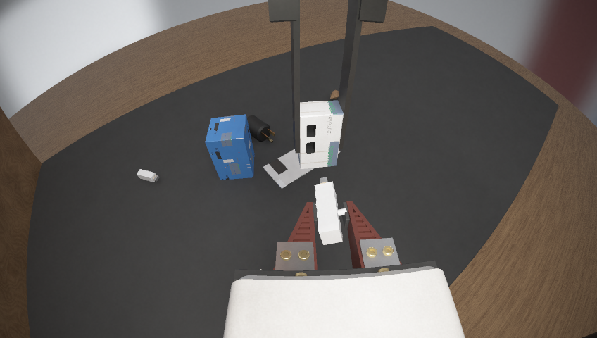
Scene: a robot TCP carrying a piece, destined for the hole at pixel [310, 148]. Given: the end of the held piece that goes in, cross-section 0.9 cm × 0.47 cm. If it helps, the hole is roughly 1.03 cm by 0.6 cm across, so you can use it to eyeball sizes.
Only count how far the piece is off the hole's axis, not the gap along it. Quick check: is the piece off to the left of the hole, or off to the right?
It's off to the right.

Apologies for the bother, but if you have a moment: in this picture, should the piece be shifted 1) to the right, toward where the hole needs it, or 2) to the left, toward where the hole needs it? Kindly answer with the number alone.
2

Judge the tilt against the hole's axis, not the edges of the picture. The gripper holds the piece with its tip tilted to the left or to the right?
The tip is tilted to the right.

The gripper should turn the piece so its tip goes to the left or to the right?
So the tip goes to the left.

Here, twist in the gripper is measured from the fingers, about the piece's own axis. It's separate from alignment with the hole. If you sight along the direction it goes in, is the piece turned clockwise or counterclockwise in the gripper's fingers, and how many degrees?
Counterclockwise, 16 degrees

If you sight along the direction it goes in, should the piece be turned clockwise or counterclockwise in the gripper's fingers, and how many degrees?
Clockwise, 16 degrees

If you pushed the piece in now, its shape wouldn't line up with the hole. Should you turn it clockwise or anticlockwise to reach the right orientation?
Turn it clockwise.

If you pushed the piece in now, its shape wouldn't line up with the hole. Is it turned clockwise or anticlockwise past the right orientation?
It's turned anticlockwise past it.

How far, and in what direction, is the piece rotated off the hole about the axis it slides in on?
15 degrees counterclockwise

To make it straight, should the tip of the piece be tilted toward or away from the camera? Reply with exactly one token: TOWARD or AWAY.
TOWARD

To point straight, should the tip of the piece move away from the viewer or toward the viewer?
toward

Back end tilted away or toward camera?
toward

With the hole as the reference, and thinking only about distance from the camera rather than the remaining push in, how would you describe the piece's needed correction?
Closer to the camera

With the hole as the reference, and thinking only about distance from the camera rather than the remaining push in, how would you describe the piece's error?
Further from the camera than the target

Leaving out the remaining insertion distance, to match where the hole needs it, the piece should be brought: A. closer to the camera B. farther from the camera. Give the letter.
A
